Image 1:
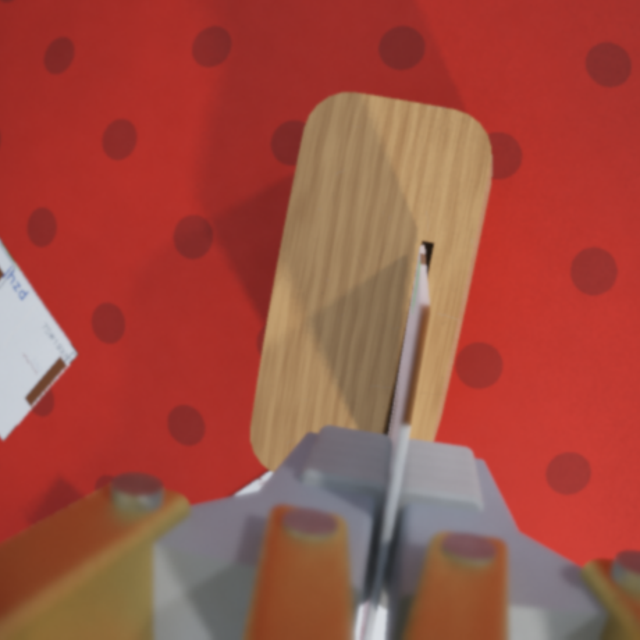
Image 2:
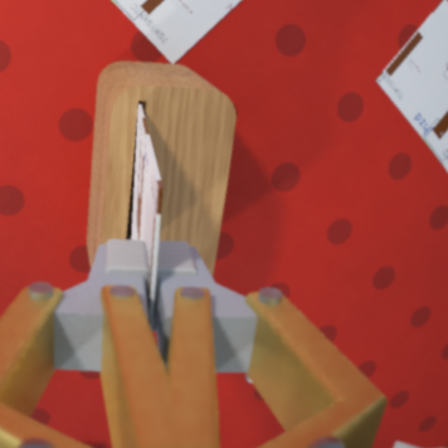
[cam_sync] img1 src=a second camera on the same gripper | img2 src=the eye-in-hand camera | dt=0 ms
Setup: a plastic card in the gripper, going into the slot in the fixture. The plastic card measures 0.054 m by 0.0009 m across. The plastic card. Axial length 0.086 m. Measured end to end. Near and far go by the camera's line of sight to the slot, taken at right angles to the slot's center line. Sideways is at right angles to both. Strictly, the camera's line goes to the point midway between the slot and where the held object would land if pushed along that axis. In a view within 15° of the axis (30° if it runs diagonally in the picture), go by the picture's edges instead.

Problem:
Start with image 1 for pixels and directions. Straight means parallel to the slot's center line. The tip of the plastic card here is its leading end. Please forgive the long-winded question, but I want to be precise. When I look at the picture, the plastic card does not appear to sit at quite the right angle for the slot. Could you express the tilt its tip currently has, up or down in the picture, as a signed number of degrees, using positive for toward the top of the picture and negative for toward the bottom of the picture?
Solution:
+4°
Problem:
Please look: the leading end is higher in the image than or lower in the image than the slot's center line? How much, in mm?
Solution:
0.0 mm
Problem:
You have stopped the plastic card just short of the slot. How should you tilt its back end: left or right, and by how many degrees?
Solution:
Left, 6°
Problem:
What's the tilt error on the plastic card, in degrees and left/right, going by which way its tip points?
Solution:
6° left
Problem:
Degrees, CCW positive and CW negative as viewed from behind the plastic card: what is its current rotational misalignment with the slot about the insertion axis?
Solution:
2°
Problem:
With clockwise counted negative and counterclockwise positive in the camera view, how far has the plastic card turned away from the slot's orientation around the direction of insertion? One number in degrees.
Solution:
+2°
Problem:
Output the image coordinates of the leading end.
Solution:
(401, 367)
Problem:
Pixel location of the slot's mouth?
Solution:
(402, 366)
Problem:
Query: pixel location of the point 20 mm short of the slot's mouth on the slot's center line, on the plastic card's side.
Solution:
(388, 384)
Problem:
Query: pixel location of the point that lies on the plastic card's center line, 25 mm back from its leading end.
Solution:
(398, 400)
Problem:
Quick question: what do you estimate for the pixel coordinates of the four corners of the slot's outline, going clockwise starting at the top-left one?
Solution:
(421, 240), (434, 243), (384, 482), (372, 479)
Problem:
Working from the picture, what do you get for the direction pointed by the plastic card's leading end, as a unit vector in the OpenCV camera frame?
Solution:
[0.02, -0.16, 0.99]
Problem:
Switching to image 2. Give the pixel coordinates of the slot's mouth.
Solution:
(135, 182)
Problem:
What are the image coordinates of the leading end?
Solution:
(135, 183)
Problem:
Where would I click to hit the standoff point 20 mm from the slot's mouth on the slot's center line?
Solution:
(145, 204)
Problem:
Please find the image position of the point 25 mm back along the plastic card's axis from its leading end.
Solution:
(139, 209)
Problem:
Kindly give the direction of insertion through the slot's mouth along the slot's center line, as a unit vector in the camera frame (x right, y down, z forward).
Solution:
[-0.10, -0.32, 0.94]
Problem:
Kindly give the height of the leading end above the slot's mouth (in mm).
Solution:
1.3
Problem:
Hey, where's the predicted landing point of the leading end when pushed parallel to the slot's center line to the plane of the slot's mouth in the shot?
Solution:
(135, 182)
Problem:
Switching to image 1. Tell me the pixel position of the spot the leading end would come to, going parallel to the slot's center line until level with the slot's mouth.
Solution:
(402, 366)
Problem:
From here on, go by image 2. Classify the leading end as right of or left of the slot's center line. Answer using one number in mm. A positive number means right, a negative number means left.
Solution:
0.0
